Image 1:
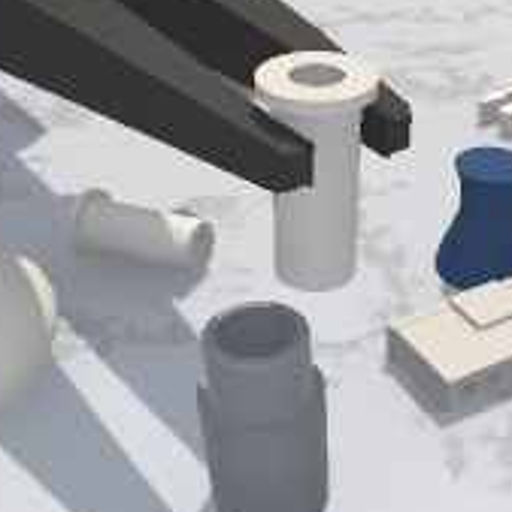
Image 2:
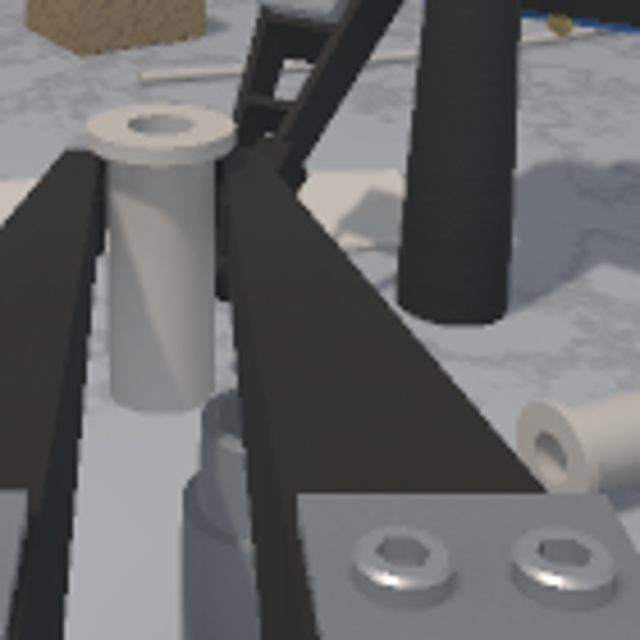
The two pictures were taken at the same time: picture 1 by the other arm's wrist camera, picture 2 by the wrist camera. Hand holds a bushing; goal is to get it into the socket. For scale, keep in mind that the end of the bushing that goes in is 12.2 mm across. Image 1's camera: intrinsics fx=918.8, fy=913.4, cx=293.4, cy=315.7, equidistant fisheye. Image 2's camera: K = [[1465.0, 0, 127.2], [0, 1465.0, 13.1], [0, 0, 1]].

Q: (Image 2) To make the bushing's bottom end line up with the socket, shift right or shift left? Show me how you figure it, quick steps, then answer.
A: Bottom at (161, 389), socket at (268, 417)
Gap along the axis ≈ 4.7 mm
Pushed straight in, it lands at (161, 425)
Its miss has a component of 107.4 px left
Scale that way ≈ 8.56 px/mm
Offset = 107.4 / 8.56 = 12.5 mm
So: Right

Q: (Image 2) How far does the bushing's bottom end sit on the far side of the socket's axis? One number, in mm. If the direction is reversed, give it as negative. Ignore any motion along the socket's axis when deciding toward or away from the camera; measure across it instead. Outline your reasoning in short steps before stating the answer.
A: Image 2: bottom at (161, 389), socket at (268, 417)
Image 1: bottom at (315, 267), socket at (255, 331)
Let g be the gap along the axis, d the offset away from image 2's camera, and s the offset to the right in image 2
s ≈ -12.6 mm
In image 2 it looks 2.4 mm out along the axis: 0.86 g + 0.51 d + 0.02 s = 2.4
In image 1 it looks 8.8 mm out along the axis: 0.79 g - 0.55 d - 0.28 s = 8.8
Solving: g = 4.7 mm, d = -2.8 mm
So: -2.8

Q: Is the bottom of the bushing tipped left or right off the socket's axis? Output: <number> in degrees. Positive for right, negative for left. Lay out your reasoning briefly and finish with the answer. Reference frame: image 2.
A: Bottom at (161, 389)
30 mm back along its center line: (160, 141)
If it were straight, that would be at (164, 145)
The difference has a component of 4.5 px left
At about 9.04 px/mm, that's 4.5 / 9.04 = 0.5 mm
Its top leans asin(0.5 / 30) = 1° that way, so its bottom points right
So: +1

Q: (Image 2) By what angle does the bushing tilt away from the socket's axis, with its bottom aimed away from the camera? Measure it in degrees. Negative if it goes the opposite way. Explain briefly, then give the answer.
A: If it were straight, the bushing would be seen about 60° from end-on
It's seen about 63° from end-on
Its top leans 63 - 60 = 3° away from the camera, so its bottom points toward the camera
So: -3

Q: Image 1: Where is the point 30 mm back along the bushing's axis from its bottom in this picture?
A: (316, 87)

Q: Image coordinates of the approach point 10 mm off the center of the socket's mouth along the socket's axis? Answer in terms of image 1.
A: (250, 276)

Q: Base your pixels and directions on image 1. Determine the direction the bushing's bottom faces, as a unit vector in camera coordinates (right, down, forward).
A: [0.01, 0.77, 0.63]

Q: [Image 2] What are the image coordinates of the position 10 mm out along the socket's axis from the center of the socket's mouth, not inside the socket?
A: (271, 340)

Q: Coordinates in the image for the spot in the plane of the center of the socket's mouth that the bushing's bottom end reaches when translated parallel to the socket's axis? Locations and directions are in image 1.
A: (316, 292)

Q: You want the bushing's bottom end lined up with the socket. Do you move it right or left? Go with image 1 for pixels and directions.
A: Left

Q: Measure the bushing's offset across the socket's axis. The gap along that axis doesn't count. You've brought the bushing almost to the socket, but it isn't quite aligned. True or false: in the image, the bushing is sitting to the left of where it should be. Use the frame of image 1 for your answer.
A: False
